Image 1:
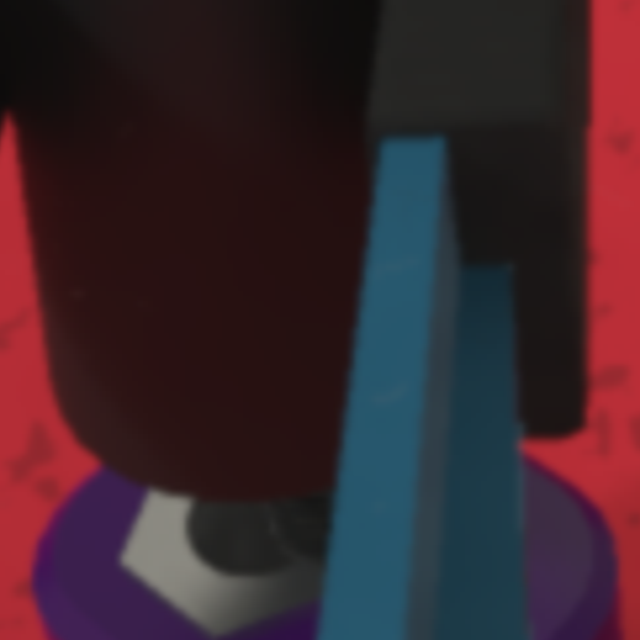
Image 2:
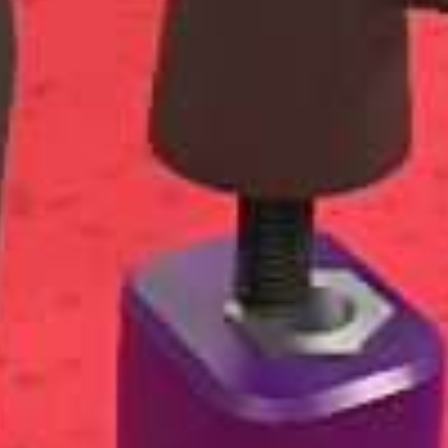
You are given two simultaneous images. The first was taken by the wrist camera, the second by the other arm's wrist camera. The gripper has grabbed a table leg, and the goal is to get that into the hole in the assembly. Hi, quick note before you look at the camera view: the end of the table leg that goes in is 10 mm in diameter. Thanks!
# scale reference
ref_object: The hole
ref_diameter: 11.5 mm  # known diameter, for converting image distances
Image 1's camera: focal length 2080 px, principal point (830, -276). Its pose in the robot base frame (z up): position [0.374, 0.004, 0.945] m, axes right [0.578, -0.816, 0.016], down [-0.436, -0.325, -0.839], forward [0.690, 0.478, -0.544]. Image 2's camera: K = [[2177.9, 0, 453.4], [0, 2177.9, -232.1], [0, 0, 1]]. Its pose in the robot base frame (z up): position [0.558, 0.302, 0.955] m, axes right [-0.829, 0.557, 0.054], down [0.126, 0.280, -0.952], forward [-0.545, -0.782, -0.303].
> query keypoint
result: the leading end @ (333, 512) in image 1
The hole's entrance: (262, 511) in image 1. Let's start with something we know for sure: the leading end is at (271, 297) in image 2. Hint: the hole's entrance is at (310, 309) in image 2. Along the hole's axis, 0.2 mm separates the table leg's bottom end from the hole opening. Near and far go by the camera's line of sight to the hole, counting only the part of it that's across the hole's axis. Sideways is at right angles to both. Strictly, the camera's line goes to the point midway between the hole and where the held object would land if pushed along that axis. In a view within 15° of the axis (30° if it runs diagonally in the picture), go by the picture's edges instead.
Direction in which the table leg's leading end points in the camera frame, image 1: [0.00, 0.84, 0.54]
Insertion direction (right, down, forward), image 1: [-0.02, 0.84, 0.54]
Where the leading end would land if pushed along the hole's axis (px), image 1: (333, 514)
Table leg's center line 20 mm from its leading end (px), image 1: (296, 335)

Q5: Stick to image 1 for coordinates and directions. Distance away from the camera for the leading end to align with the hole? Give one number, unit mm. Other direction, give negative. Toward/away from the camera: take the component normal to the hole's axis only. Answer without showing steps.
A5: 2.1
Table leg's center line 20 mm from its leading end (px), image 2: (278, 156)
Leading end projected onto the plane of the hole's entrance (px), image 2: (271, 298)
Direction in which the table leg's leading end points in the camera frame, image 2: [-0.07, 0.95, 0.31]
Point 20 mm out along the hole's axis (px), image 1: (225, 335)
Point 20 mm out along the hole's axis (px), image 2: (316, 167)
